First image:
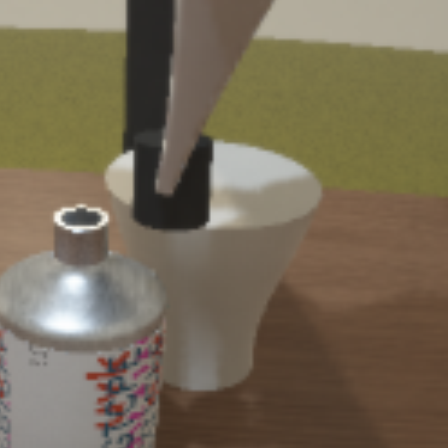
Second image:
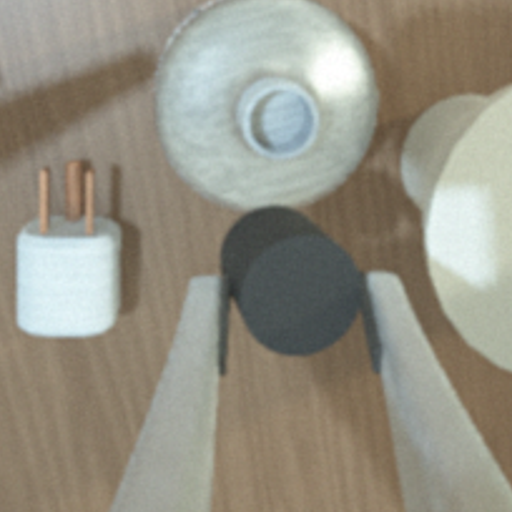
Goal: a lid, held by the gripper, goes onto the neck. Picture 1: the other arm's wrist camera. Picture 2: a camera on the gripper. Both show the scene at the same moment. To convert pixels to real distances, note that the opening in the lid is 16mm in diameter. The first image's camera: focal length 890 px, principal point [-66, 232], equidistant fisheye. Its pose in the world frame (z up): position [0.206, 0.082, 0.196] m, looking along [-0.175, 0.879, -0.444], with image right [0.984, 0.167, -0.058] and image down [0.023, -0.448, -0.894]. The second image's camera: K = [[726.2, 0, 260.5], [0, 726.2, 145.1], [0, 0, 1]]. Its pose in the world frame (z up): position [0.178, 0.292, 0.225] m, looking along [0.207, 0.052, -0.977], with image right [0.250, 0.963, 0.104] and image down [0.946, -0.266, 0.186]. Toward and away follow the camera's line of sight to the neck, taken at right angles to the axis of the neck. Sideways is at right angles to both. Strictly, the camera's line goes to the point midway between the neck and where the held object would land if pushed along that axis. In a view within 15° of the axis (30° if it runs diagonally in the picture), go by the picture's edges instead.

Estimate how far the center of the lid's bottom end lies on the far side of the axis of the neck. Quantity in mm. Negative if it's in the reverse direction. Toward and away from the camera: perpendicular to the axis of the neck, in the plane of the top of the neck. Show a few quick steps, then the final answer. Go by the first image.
Leading end at [170, 218], neck at [81, 217]
Gap along the axis ≈ 4.5 mm
Pushed straight on, it lands at [169, 233]
Its miss has a component of 12.3 px nearer to the camera
Scale that way ≈ 1.62 px/mm
Offset = 12.3 / 1.62 = 7.6 mm
So: -7.6
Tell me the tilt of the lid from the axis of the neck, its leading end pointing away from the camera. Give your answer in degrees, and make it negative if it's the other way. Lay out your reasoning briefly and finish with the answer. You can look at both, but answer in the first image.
If it were straight, the lid would be seen about 65° from end-on
It's seen about 71° from end-on
Its rear end leans 71 - 65 = 6° further from the camera, so its leading end points nearer to the camera
So: -6
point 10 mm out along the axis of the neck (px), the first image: [81, 184]
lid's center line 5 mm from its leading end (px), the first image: [171, 200]
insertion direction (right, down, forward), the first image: [0.06, 0.89, 0.44]
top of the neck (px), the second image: [281, 122]
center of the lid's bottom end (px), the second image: [271, 256]
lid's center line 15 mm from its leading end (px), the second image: [291, 282]
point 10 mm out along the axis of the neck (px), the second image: [288, 131]
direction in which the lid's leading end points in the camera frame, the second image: [-0.21, -0.15, 0.97]
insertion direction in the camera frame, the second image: [-0.10, -0.19, 0.98]
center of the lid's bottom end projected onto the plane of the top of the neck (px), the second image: [269, 249]
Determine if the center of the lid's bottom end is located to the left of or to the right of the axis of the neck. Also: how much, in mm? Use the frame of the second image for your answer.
13.3 mm left
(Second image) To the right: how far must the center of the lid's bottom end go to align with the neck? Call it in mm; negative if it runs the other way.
13.3
